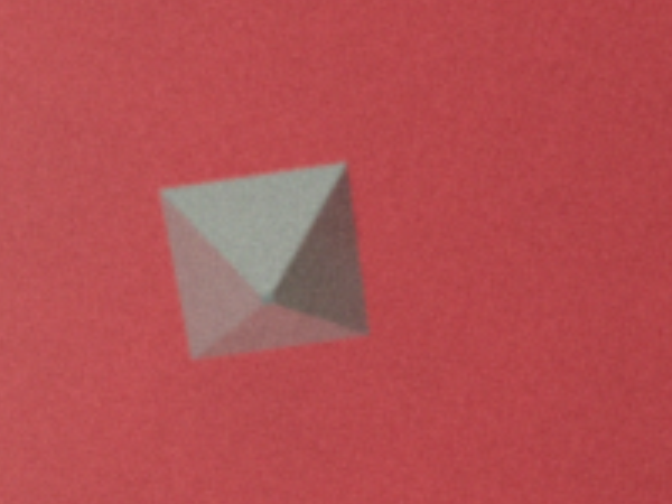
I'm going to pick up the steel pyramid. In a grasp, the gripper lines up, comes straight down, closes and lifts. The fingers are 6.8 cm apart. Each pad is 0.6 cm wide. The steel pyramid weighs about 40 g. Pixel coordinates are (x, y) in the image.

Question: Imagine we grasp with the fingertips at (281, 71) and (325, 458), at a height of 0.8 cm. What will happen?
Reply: It slips out of the fingers as they lift.
